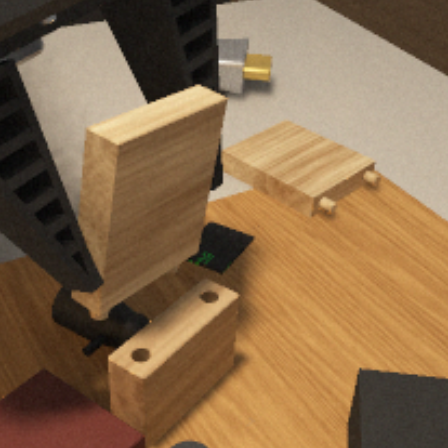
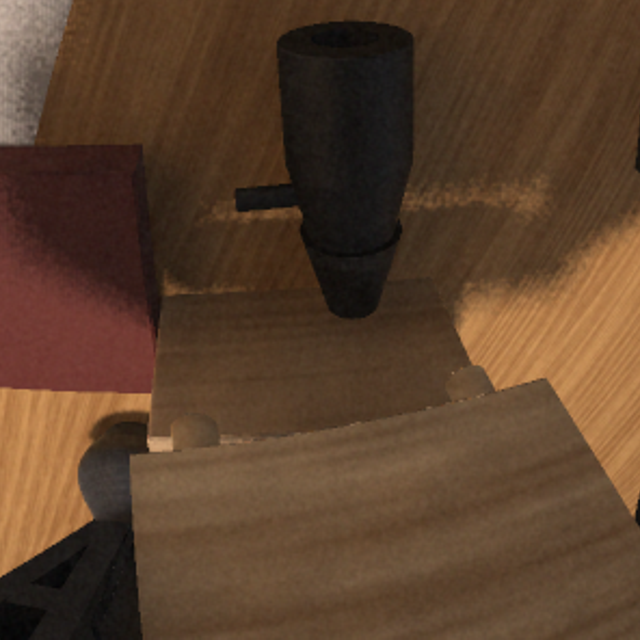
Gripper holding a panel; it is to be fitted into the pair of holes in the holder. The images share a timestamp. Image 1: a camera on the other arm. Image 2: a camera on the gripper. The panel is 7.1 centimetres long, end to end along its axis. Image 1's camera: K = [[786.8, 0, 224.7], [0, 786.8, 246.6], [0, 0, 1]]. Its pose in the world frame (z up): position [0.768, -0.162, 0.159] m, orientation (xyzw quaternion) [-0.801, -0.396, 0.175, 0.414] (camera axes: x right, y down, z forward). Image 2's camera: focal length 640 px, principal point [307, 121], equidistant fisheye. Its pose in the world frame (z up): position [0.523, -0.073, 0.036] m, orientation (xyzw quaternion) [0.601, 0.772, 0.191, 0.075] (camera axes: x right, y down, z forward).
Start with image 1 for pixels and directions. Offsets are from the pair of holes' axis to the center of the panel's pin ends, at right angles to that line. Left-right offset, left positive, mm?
14.3 mm

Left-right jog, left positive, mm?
-14.3 mm

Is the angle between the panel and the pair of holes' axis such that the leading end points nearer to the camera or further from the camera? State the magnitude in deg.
1° nearer

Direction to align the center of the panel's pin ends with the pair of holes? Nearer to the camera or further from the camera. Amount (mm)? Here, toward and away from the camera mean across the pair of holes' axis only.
12.6 mm nearer

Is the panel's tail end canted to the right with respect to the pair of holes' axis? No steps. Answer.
yes
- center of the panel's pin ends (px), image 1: [136, 291]
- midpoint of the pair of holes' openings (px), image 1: [176, 324]
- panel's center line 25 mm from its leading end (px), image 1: [144, 234]
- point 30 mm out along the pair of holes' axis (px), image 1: [177, 255]
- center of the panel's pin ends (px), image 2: [334, 403]
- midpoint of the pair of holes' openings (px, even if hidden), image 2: [324, 460]
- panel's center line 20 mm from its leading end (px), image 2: [375, 528]
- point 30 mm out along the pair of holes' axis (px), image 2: [354, 626]
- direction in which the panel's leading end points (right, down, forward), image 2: [-0.22, -0.46, 0.86]
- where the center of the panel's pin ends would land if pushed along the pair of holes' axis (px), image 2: [329, 380]
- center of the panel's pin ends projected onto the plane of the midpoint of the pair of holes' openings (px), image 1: [136, 301]
